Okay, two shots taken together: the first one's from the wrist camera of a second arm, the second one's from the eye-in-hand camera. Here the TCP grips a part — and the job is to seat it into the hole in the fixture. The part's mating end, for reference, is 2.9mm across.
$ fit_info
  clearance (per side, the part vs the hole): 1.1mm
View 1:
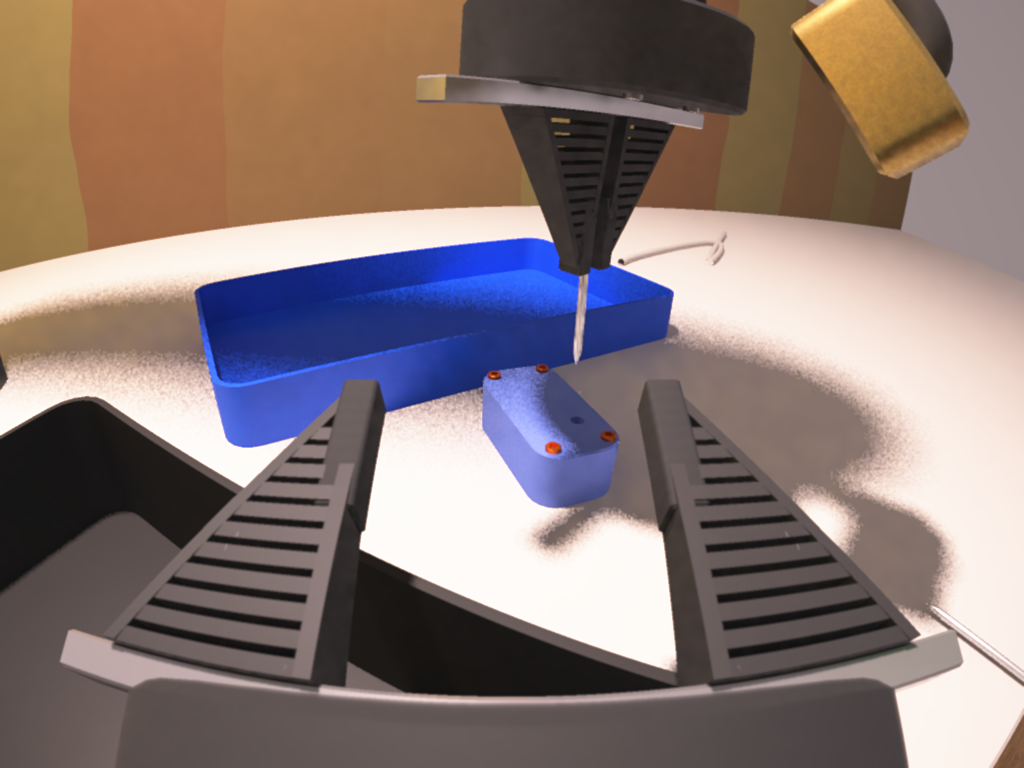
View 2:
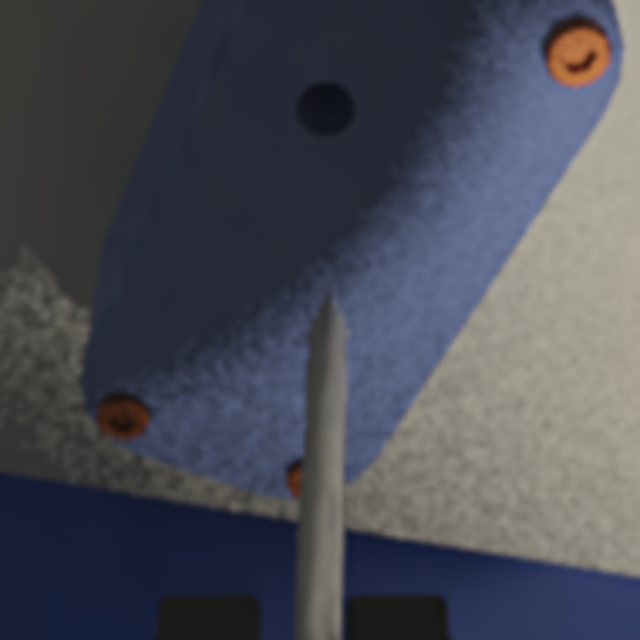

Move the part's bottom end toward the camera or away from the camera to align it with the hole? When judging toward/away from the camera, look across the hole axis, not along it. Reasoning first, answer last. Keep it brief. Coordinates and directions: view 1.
View 1: tip at [576, 364], hole at [577, 420]
View 2: tip at [329, 292], hole at [325, 109]
Let g be the gap along the axis, d the offset away from view 1's camera, and s the offset to the right in view 1
s ≈ -2.9 mm
In view 1 it looks 18.4 mm out along the axis: 0.85 g + 0.52 d = 18.4
In view 2 it looks 0.3 mm across the axis (right is positive): -0.84 d - 0.54 s = 0.3
Solving: g = 20.7 mm, d = 1.5 mm
Answer: toward

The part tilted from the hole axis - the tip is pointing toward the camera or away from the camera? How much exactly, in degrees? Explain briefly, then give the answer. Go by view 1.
Tip at [576, 364]
20 mm back along its center line: [581, 306]
If it were straight, that would be at [582, 307]
The difference has a component of 1.1 px away from the camera
At about 1.04 px/mm, that's 1.1 / 1.04 = 1.1 mm
Its rear end leans asin(1.1 / 20) = 3° that way, so its tip points toward the camera
Answer: toward, 3°

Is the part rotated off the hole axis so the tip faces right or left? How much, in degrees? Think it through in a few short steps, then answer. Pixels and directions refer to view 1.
Tip at [576, 364]
20 mm back along its center line: [581, 306]
If it were straight, that would be at [582, 307]
The difference has a component of 1.8 px left
At about 3.13 px/mm, that's 1.8 / 3.13 = 0.6 mm
Its rear end leans asin(0.6 / 20) = 2° that way, so its tip points right
Answer: right, 2°

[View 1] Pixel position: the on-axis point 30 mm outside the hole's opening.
[588, 341]

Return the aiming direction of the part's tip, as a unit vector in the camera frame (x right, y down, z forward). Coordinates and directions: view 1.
[-0.04, 0.91, 0.42]

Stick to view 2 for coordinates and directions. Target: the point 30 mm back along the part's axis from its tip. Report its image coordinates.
[317, 604]

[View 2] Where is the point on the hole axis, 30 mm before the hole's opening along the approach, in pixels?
[326, 335]

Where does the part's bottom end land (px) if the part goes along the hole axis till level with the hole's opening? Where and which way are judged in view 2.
[328, 145]

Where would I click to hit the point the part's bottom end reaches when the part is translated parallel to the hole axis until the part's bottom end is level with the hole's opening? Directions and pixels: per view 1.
[569, 416]

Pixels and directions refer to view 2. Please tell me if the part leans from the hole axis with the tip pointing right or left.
right

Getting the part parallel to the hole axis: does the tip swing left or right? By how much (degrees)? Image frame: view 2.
left, 2°
